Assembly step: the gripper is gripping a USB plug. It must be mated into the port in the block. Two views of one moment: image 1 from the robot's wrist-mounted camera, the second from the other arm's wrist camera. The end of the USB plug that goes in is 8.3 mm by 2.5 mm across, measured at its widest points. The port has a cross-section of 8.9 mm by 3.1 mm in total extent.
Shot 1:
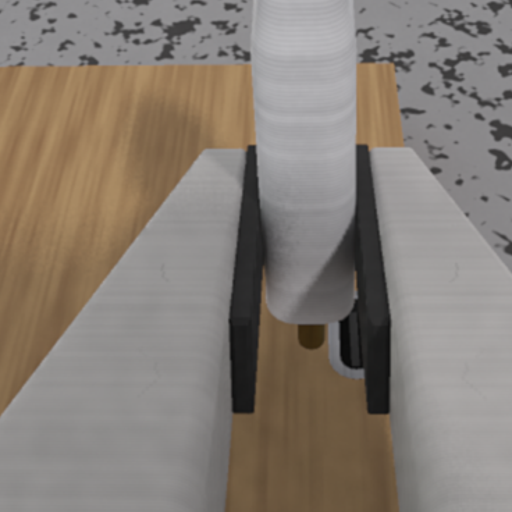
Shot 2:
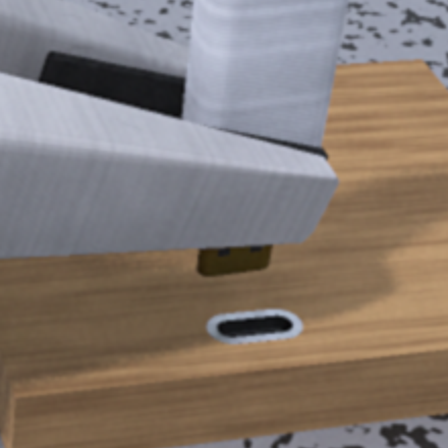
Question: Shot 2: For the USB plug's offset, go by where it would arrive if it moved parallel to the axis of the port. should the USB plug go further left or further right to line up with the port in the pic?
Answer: further right
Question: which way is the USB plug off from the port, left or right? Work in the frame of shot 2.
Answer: left
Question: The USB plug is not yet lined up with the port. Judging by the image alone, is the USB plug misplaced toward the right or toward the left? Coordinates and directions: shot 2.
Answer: Toward the left
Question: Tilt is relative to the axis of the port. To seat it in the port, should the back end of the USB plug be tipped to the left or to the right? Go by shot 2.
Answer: right
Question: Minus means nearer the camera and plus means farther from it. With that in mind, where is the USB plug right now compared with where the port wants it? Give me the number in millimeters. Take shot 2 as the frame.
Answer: +3 mm
